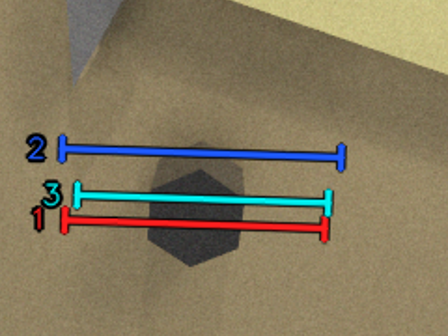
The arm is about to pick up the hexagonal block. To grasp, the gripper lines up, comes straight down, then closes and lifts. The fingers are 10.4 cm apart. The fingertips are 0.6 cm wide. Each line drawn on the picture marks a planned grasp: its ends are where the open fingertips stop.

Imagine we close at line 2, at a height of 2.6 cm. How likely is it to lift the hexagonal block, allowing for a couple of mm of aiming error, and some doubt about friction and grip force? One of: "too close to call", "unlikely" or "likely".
unlikely
